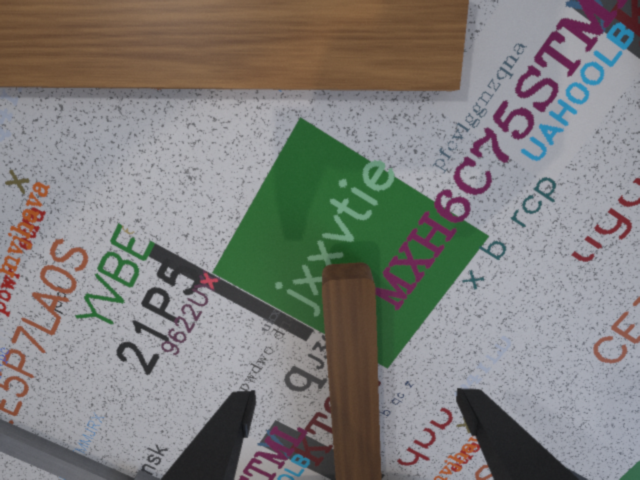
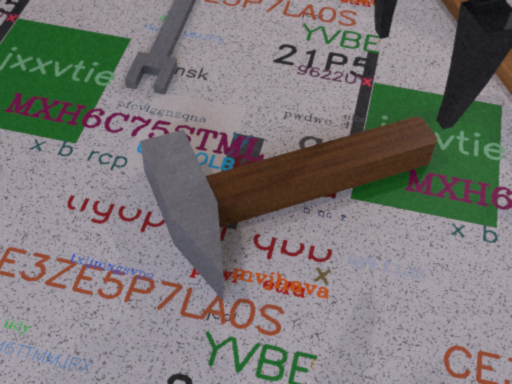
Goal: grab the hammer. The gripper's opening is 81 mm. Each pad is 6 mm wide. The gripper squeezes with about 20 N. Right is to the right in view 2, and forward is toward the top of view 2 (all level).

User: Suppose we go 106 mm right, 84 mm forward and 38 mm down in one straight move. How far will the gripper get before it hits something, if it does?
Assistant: All the way
